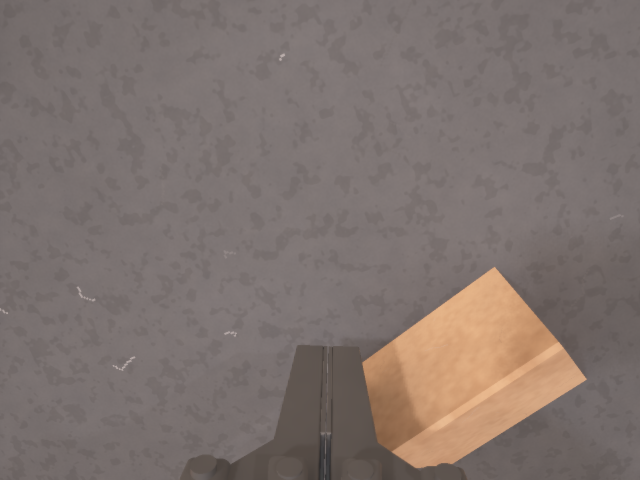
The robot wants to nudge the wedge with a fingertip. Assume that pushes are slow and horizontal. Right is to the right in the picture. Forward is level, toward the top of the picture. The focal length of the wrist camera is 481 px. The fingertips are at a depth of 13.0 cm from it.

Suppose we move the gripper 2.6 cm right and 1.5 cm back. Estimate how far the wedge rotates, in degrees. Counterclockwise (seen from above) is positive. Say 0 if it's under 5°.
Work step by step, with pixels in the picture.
The push goes from (327, 371) to (420, 419).
In the picture, it goes mostly right.
The center of mass is at (469, 383). Projected to the push's height, it's at (476, 397).
The push's line passes below the center of mass.
Pushing right, below the center of mass, turns it counterclockwise.
Answer: 36
